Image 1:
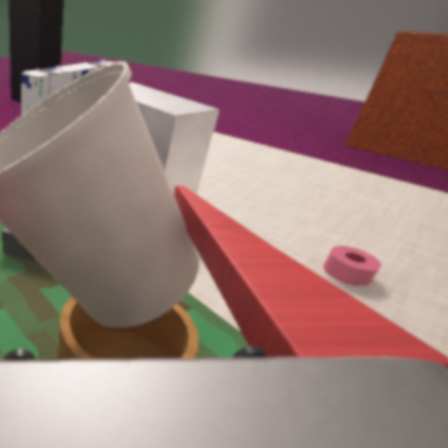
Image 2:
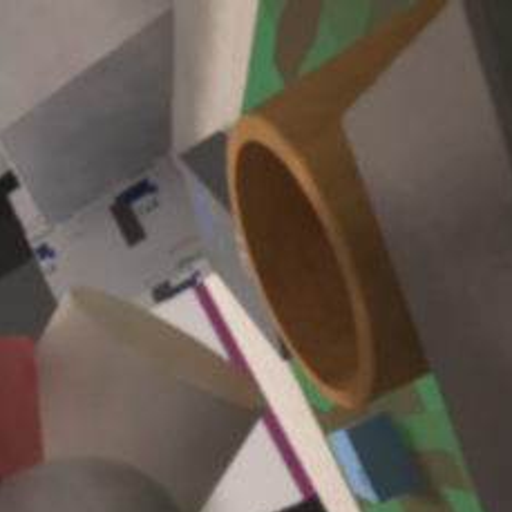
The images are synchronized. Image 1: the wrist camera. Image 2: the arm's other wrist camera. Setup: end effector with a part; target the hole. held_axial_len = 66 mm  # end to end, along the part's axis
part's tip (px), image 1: [138, 279]
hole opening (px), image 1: [127, 324]
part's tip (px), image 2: [170, 343]
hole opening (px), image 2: [291, 275]
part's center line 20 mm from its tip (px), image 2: [118, 429]
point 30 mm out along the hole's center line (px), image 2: [141, 357]
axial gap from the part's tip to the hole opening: 24.0 mm
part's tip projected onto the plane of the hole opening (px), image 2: [293, 275]
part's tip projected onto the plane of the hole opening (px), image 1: [128, 326]
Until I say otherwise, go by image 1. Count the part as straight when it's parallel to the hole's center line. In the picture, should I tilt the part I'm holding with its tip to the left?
Yes
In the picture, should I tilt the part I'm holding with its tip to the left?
Yes
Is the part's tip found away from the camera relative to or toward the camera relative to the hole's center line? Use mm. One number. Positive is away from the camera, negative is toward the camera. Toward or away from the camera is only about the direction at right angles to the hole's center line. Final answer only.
-1.2
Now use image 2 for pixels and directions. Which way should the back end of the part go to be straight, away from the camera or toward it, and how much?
Toward the camera, 15 degrees.
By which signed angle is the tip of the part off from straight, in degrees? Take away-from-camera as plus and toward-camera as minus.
-15°
